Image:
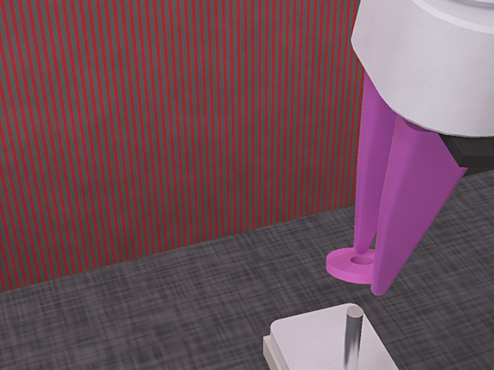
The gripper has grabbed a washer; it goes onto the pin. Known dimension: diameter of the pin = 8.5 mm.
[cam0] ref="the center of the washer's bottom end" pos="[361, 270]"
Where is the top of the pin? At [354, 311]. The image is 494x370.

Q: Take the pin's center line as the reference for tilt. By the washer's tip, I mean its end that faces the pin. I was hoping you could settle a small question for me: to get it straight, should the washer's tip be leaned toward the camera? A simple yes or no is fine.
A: No

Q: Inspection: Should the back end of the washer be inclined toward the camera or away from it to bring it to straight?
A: The back end should be inclined 19° toward the camera.

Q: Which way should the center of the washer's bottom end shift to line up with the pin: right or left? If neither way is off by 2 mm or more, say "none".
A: none

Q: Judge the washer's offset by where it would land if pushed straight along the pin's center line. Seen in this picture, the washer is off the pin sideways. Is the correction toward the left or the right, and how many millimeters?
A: Toward the left, 1.2 mm
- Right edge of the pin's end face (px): [363, 312]
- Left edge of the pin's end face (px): [346, 310]
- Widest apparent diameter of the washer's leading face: 71 px
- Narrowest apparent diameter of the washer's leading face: 27 px
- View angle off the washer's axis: 68°
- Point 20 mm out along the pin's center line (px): [357, 282]
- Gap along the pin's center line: 28.4 mm
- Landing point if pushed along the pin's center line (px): [357, 312]
